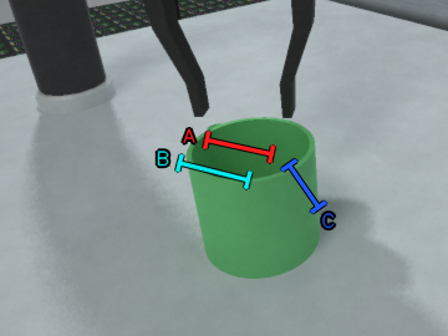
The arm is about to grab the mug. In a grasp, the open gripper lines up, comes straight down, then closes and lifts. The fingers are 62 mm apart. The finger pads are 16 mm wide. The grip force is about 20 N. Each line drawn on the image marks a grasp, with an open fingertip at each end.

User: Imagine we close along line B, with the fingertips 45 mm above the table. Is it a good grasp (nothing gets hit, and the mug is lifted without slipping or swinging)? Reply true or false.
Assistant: true
